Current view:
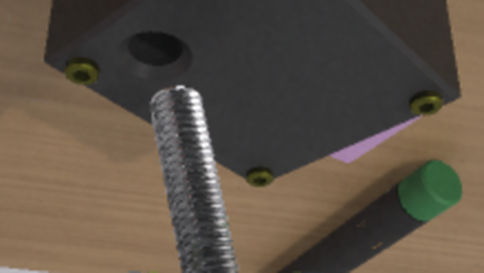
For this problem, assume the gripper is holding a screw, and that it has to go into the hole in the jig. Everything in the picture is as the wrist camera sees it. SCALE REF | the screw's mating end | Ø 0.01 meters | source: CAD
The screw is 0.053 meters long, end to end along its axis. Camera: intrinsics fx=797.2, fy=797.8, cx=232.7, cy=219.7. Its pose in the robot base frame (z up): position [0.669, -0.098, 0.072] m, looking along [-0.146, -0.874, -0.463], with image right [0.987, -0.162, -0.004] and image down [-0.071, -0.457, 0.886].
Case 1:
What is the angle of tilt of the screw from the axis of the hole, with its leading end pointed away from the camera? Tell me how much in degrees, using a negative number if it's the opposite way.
0
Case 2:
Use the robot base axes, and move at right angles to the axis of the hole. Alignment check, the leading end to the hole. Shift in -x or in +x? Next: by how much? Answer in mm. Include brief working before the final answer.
Move right ≈ -4.2 mm, along [0.96, -0.27, 0.00]
Move away from the camera ≈ -0.2 mm, along [-0.27, -0.96, 0.00]
x: -4.2 × 0.96 + -0.2 × -0.27 = -4.0 mm
Answer: -x, 4.0 mm
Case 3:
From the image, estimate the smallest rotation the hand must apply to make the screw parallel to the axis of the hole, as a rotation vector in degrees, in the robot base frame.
[-4, -11, 0]
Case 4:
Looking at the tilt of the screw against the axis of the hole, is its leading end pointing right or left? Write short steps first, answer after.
Leading end at [174, 100]
30 mm back along its center line: [204, 242]
If it were straight, that would be at [168, 243]
The difference has a component of 35.9 px right
At about 5.81 px/mm, that's 35.9 / 5.81 = 6.2 mm
Its tail end leans asin(6.2 / 30) = 12° that way, so its leading end points left
Answer: Left
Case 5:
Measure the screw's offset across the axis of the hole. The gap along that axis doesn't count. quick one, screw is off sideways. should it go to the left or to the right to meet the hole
to the left
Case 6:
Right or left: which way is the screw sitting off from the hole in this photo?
right
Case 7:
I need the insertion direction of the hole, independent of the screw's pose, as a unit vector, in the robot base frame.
[0.00, 0.00, -1.00]
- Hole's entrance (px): [155, 56]
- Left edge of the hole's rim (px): [127, 54]
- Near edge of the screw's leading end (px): [176, 85]
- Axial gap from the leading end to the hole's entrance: 9.8 mm
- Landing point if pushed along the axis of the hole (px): [176, 59]
